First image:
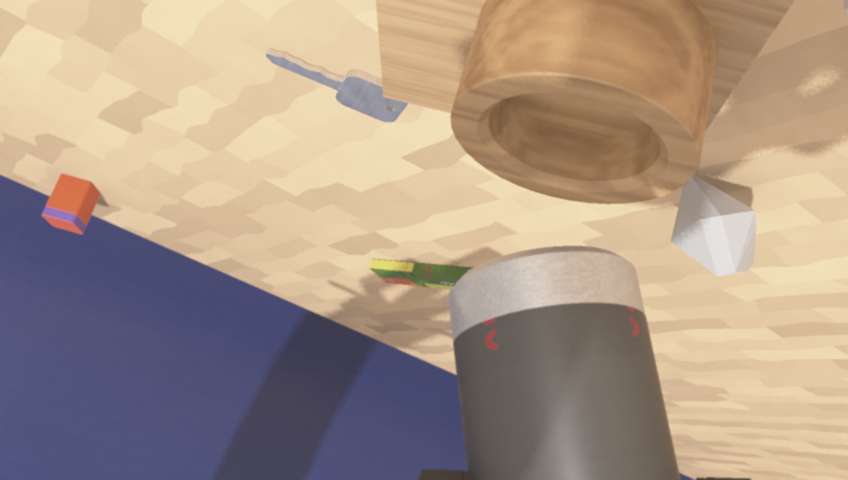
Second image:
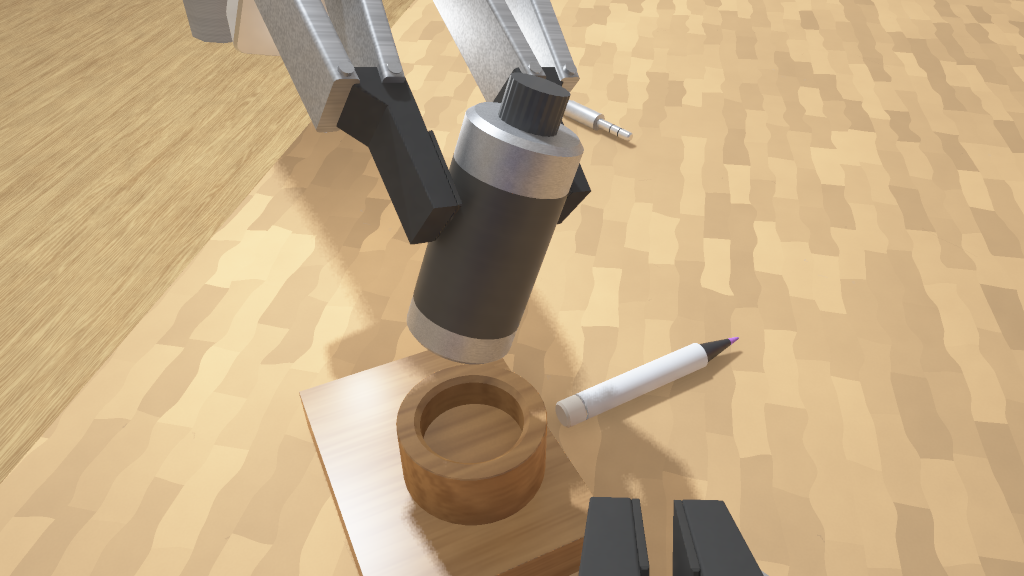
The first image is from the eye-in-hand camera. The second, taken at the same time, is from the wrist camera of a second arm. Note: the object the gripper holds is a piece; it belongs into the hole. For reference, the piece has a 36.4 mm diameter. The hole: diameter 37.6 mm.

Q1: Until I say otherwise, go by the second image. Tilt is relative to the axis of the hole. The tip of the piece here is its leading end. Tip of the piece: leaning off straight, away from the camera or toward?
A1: Toward

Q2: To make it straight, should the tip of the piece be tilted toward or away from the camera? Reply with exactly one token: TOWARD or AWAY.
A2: AWAY

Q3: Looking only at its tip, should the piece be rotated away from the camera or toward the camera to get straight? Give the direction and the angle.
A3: Away from the camera, 9.7°

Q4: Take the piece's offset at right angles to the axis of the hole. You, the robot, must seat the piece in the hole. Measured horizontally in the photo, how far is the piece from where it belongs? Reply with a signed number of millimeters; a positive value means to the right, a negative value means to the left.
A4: -3.2 mm

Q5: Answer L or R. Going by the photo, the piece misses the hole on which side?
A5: L

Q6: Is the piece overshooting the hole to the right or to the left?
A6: left

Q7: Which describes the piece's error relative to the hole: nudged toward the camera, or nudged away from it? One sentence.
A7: It's nudged away from the camera.

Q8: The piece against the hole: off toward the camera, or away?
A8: away

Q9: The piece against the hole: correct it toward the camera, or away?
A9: toward the camera

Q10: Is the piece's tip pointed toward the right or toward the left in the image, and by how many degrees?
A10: Toward the left, 18.6°
